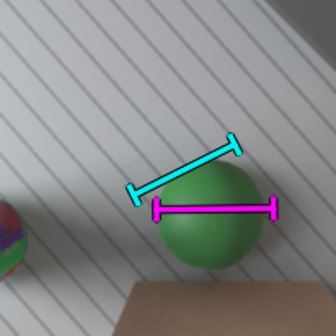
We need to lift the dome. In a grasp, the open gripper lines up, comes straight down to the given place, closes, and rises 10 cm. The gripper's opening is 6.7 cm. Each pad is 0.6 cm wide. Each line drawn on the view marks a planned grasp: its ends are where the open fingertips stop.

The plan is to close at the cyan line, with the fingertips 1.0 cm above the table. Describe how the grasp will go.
A finger catches its edge, and pushes it aside.
